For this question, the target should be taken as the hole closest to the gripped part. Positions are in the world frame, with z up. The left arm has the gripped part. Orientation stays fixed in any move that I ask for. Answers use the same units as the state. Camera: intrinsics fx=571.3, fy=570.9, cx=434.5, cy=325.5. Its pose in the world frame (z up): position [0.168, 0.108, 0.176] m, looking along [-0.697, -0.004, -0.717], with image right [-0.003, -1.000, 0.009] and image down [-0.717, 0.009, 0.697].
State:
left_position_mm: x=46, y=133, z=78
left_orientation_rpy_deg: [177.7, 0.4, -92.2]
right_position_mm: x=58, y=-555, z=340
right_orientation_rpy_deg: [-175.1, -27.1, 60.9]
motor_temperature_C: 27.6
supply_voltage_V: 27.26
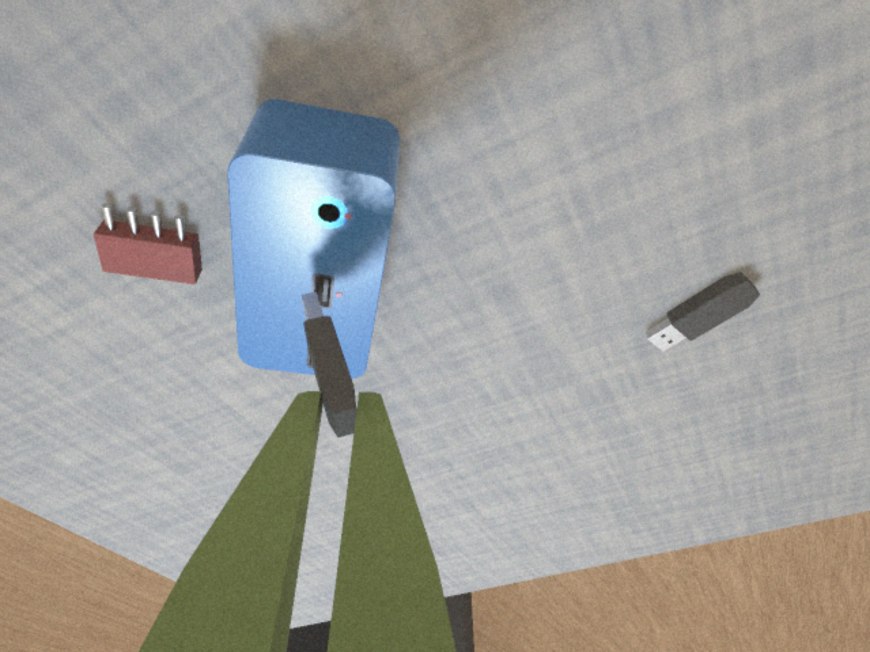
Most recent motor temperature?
27.6 C
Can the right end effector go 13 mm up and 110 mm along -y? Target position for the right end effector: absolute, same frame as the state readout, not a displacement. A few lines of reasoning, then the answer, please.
Now at x=58, y=-555, z=340
Move by x=0, y=-110, z=13
x: 58 + 0 = 58
y: -555 - 110 = -665
z: 340 + 13 = 353
Answer: x=58, y=-665, z=353
